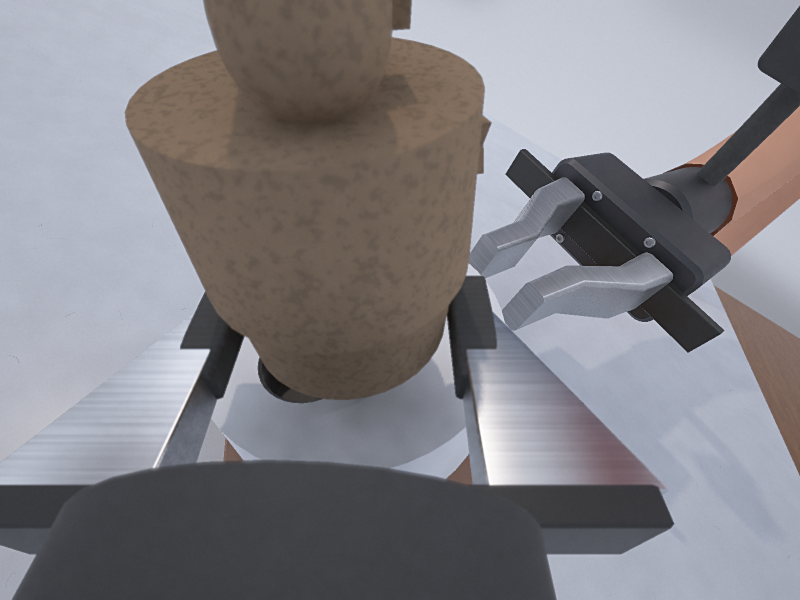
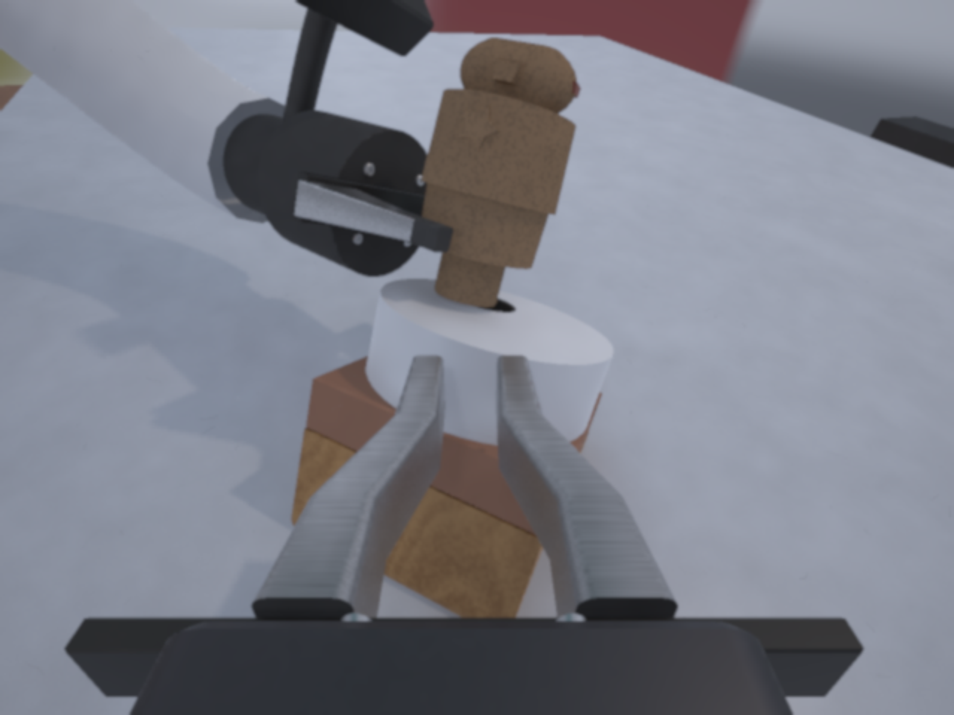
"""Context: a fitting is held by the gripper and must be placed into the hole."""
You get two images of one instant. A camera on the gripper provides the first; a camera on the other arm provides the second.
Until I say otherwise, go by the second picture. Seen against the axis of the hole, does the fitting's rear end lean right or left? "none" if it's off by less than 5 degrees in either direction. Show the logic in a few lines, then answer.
Tip at (464,297)
50 mm back along its center line: (493,179)
If it were straight, that would be at (493,180)
The difference has a component of 0.8 px left
At about 2.47 px/mm, that's 0.8 / 2.47 = 0.3 mm
Its rear end leans asin(0.3 / 50) = 0° that way
Answer: none
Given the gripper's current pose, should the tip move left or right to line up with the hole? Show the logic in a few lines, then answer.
Tip at (464,297), hole at (484,301)
Gap along the axis ≈ 2.4 mm
Pushed straight in, it lands at (463,302)
Its miss has a component of 19.8 px left
Scale that way ≈ 2.21 px/mm
Offset = 19.8 / 2.21 = 9.0 mm
Answer: right
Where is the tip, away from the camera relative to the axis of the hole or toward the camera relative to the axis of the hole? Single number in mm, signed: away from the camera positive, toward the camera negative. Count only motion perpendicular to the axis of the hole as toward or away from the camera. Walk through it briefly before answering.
The second picture: tip at (464,297), hole at (484,301)
The first picture: tip at (358,356), hole at (308,357)
Let g be the gap along the axis, d the offset away from the second picture's camera, and s the offset to the right in the second picture
s ≈ -9.0 mm
In the second picture it looks -0.6 mm out along the axis: 0.97 g + 0.23 d = -0.6
In the first picture it looks 13.9 mm across the axis (right is positive): -0.99 d - 0.16 s = 13.9
Solving: g = 2.4 mm, d = -12.6 mm
Answer: -12.6
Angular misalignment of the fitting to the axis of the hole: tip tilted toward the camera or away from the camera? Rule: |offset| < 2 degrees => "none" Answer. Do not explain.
none
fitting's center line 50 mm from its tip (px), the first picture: (335,220)
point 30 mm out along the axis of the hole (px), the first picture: (288,289)
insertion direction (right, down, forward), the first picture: [0.00, 0.68, 0.73]
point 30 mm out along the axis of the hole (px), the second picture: (501,237)
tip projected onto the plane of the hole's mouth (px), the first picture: (358,360)
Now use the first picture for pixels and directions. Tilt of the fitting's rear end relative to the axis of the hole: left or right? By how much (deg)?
left, 1 degree
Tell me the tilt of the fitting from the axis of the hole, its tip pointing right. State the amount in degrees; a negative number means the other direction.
1
